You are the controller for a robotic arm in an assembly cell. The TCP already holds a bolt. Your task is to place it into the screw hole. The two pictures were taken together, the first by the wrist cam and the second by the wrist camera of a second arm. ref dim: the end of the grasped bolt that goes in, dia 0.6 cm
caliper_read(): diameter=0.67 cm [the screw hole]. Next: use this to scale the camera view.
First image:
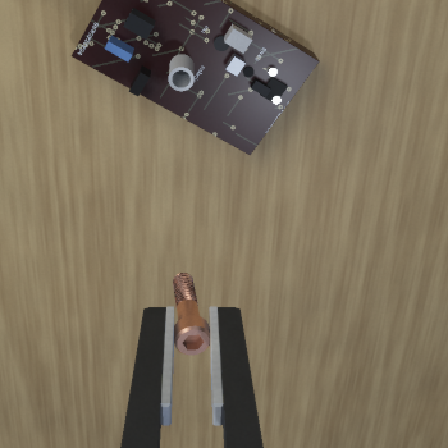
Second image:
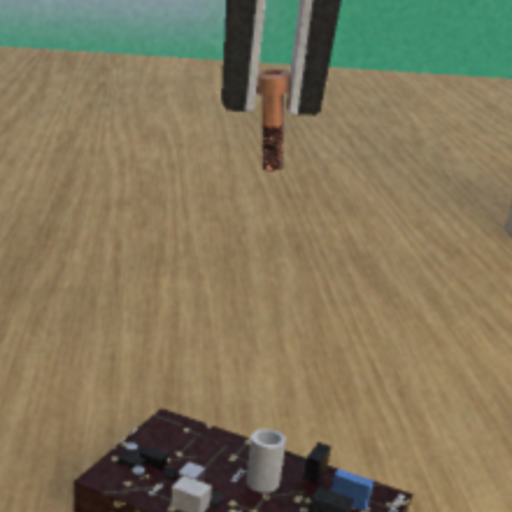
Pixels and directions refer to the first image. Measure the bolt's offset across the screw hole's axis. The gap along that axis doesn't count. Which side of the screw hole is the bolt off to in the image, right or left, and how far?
Right, 2.4 mm

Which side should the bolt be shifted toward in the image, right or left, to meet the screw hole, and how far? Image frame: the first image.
Left, 2.4 mm

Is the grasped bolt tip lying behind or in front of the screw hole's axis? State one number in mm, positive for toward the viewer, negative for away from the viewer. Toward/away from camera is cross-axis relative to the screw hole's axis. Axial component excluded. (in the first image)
-38.6

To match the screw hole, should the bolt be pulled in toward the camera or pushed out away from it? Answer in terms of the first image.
Pulled in

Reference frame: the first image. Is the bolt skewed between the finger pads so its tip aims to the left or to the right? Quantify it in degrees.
7° left

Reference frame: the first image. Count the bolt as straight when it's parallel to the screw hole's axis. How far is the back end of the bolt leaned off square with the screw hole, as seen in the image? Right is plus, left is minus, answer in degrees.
7°

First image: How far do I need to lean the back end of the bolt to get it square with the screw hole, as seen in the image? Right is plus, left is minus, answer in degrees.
-7°

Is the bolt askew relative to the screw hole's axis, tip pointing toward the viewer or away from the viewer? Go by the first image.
away
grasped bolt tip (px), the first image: x=182, y=280
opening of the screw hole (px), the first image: x=181, y=79
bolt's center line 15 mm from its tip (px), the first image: x=188, y=317
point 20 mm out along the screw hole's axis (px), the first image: x=180, y=100
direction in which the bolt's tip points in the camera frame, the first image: [-0.12, -0.37, 0.92]
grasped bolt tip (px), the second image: x=272, y=168
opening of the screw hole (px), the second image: x=268, y=438
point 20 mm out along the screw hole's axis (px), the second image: x=277, y=372
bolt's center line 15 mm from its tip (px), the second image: x=272, y=109
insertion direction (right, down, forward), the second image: [-0.06, 0.83, 0.55]
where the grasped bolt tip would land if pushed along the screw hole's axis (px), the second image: x=249, y=369
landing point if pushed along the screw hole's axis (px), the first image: x=184, y=173

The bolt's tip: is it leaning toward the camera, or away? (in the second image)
away

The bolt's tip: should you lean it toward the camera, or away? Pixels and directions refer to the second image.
toward
